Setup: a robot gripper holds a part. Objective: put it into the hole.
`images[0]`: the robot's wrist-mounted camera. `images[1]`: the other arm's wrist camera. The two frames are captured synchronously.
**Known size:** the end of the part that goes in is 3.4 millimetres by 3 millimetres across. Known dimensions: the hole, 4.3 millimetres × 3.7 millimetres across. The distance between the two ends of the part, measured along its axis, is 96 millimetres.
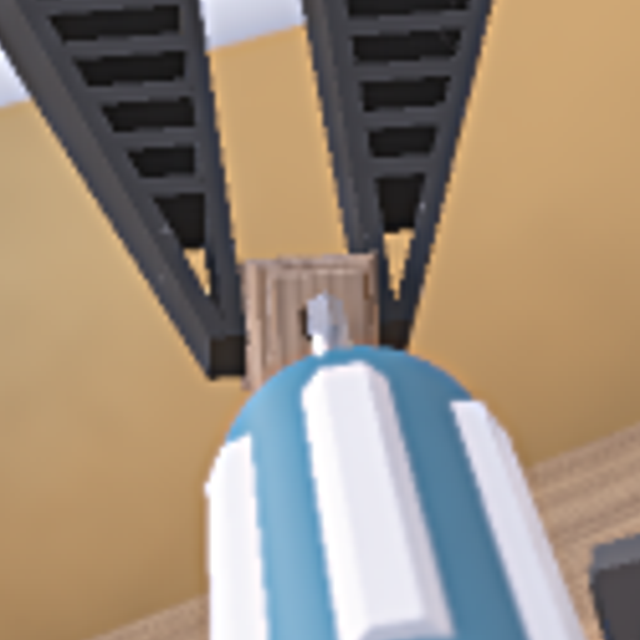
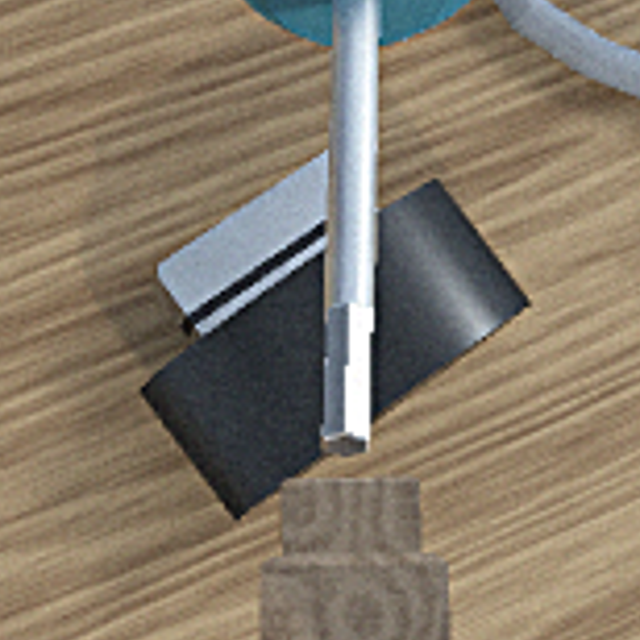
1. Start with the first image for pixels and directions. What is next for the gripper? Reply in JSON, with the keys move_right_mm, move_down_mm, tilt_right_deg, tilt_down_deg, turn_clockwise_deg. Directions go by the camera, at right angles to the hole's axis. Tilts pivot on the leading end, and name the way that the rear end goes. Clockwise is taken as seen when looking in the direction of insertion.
{"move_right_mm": 0.0, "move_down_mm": 1.2, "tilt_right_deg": 2, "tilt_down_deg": -17, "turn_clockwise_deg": 0}
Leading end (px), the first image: (325, 309)
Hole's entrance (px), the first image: (321, 323)
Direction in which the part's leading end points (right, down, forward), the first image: [-0.03, -0.42, 0.91]
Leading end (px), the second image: (345, 446)
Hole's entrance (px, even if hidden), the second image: (347, 489)
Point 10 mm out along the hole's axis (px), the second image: (343, 341)
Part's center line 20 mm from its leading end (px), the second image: (351, 195)
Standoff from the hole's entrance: 2.6 mm
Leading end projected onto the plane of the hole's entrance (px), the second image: (346, 486)
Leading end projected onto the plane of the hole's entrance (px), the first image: (321, 310)
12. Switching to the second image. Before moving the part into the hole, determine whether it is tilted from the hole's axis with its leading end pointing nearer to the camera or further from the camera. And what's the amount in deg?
Nearer, 17°
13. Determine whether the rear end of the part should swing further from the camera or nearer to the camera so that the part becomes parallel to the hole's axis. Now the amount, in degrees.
Nearer, 17°
